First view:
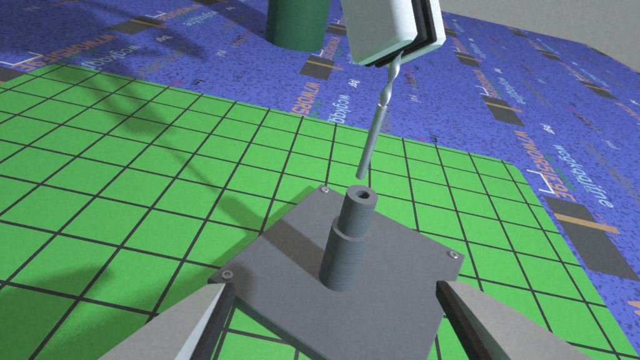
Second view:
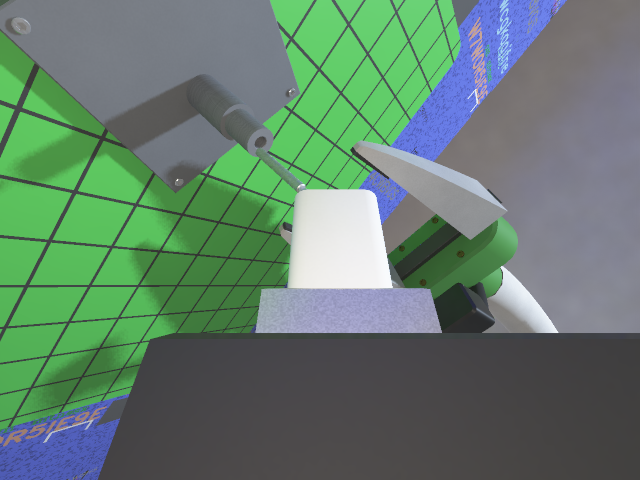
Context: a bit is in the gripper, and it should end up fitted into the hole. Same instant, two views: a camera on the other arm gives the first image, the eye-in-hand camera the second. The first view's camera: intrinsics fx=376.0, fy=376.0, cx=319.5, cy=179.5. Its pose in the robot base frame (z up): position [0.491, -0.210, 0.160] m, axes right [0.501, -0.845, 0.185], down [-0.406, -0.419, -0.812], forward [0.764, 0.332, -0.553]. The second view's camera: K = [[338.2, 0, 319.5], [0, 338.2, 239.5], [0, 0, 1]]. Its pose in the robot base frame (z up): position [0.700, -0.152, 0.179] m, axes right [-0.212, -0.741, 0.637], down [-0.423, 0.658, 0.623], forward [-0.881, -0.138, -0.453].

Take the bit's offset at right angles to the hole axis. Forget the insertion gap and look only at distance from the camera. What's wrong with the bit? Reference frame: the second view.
Too close to the camera.
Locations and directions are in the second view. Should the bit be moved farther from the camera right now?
Yes
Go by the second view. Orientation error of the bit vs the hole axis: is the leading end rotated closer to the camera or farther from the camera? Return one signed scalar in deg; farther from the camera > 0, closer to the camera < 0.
6.7
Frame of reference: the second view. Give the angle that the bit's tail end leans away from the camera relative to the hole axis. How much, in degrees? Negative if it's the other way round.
-6.7
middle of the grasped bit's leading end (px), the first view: (359, 177)
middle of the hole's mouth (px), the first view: (362, 194)
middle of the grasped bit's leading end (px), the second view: (259, 151)
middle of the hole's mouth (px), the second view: (260, 143)
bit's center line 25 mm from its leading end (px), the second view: (295, 184)
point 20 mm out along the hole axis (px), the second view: (291, 169)
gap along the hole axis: 4.9 mm
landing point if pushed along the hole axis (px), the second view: (252, 145)
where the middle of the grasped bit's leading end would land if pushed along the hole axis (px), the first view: (356, 188)
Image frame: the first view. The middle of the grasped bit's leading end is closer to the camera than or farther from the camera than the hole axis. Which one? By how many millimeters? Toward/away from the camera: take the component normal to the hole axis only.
farther, 2.6 mm
